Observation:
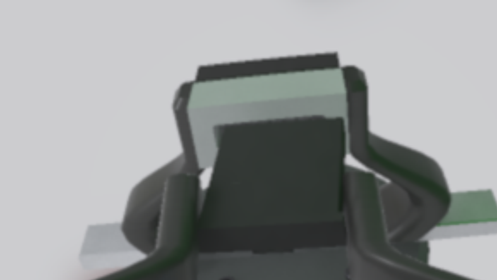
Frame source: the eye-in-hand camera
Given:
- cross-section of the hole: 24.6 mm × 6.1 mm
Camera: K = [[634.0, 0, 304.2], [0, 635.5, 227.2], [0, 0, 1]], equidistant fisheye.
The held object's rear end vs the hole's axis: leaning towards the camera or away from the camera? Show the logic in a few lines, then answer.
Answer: If it were straight, the held object would be seen about 30° from end-on
It's seen about 38° from end-on
Its rear end leans 38 - 30 = 8° away from the camera, so its leading end points towards the camera
So: Away
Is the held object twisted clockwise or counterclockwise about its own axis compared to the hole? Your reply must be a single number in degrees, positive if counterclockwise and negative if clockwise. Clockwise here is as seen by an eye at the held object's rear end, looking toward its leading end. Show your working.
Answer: Across its leading end, its midline runs from [226, 137] to [345, 127]
Matched to the hole, that would run from [225, 133] to [345, 130]
So it's rolled about 4° counterclockwise
So: 4
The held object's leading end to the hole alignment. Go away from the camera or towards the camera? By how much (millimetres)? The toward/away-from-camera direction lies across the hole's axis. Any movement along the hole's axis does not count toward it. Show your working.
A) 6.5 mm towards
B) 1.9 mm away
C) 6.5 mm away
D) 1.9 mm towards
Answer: Leading end at [285, 131], hole at [270, 131]
Gap along the axis ≈ 11.3 mm
Pushed straight in, it lands at [284, 105]
Its miss has a component of 26.5 px towards the camera
Scale that way ≈ 4.05 px/mm
Offset = 26.5 / 4.05 = 6.5 mm
So: C
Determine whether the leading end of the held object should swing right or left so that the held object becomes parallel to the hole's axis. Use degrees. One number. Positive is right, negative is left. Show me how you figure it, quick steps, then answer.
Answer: Leading end at [285, 131]
20 mm back along its center line: [273, 201]
If it were straight, that would be at [286, 190]
The difference has a component of 12.4 px left
At about 5.77 px/mm, that's 12.4 / 5.77 = 2.1 mm
Its rear end leans asin(2.1 / 20) = 6° that way, so its leading end points right
So: -6
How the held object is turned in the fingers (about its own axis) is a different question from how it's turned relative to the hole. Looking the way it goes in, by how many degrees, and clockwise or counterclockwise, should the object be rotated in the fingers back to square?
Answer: It should be rotated 10° clockwise back to square.
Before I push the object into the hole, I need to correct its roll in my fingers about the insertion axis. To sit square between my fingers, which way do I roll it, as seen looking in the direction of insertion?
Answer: Clockwise
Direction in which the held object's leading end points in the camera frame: [0.07, -0.72, 0.69]
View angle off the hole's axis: 30°
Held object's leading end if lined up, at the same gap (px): [269, 159]
